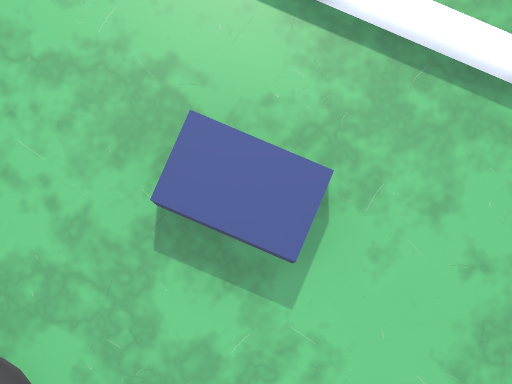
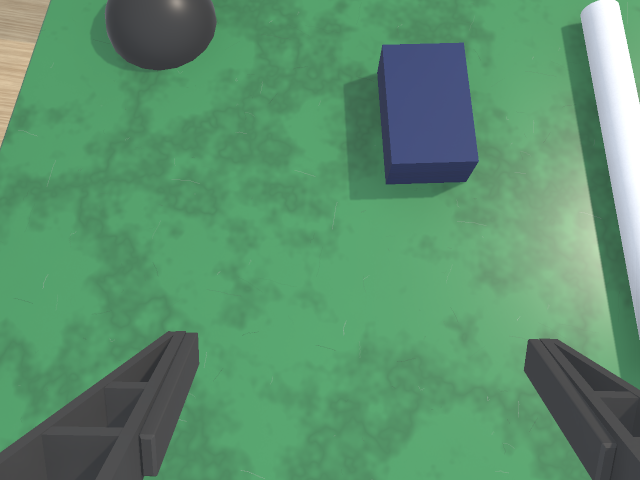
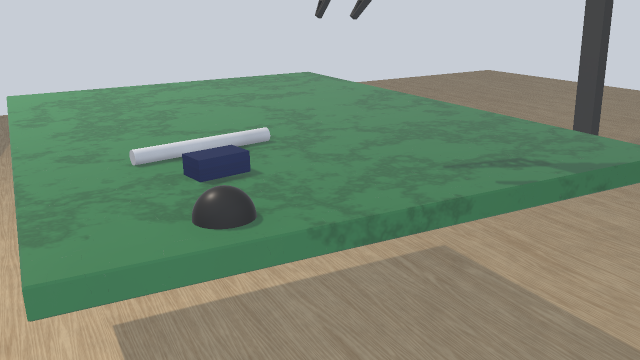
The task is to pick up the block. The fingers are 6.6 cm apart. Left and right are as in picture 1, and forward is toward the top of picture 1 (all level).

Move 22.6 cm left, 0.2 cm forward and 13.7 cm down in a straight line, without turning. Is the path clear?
Yes.
